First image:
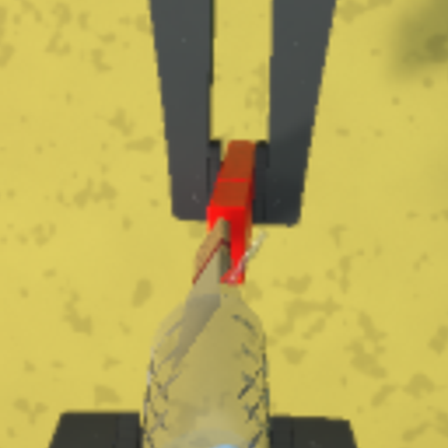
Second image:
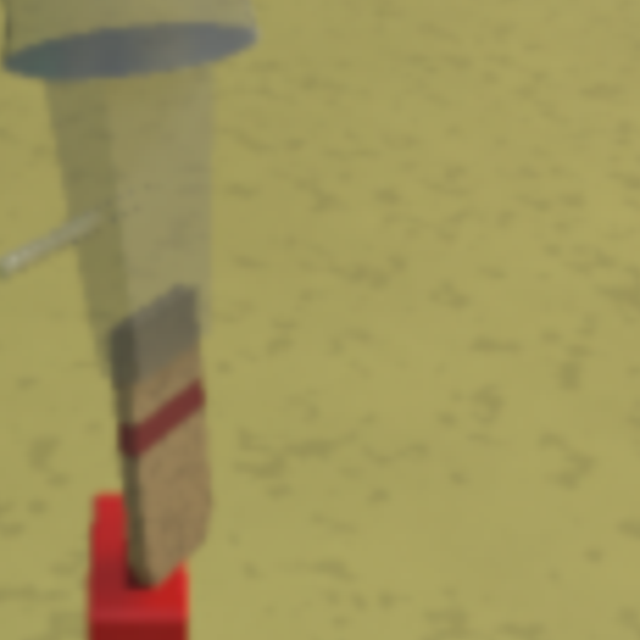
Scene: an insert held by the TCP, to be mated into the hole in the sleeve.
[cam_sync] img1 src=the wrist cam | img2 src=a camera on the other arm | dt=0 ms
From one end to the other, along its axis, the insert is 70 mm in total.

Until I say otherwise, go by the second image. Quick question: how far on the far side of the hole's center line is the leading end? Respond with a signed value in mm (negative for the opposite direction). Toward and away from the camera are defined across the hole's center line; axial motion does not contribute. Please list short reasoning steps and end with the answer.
The second image: leading end at [174, 561], hole at [137, 547]
The first image: leading end at [211, 234], hole at [225, 246]
Let g be the gap along the axis, d the offset away from the second image's camera, and s the offset to the right in the second image
s ≈ 2.3 mm
In the second image it looks -0.8 mm out along the axis: 0.81 g + 0.58 d - 0.01 s = -0.8
In the first image it looks -1.3 mm out along the axis: 0.34 g + 0.92 d + 0.17 s = -1.3
Solving: g = 0.5 mm, d = -2.0 mm
So: -2.0

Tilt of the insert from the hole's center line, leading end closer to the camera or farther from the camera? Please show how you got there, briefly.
If it were straight, the insert would be seen about 54° from end-on
It's seen about 61° from end-on
Its back end leans 61 - 54 = 7° farther from the camera, so its leading end points closer to the camera
So: Closer

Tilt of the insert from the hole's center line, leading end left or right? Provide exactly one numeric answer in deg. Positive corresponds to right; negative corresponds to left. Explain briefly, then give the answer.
Leading end at [174, 561]
30 mm back along its center line: [134, 90]
If it were straight, that would be at [178, 107]
The difference has a component of 43.6 px left
At about 17.66 px/mm, that's 43.6 / 17.66 = 2.5 mm
Its back end leans asin(2.5 / 30) = 5° that way, so its leading end points right
So: 5

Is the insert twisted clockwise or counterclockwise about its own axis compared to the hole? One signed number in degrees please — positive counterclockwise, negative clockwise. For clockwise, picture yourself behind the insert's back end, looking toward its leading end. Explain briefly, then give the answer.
Across its leading end, its midline runs from [167, 560] to [181, 563]
Matched to the hole, that would run from [166, 562] to [183, 561]
So it's rolled about 31° clockwise
So: -31

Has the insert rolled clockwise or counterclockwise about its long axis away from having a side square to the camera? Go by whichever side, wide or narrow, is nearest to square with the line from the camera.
Clockwise
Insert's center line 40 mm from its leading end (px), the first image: [206, 385]
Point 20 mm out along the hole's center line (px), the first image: [214, 295]
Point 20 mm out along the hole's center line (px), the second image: [137, 261]
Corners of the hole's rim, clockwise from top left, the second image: [126, 509], [150, 509], [150, 589], [124, 589]
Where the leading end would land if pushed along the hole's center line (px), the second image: [174, 567]
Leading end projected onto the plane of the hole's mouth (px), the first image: [212, 233]
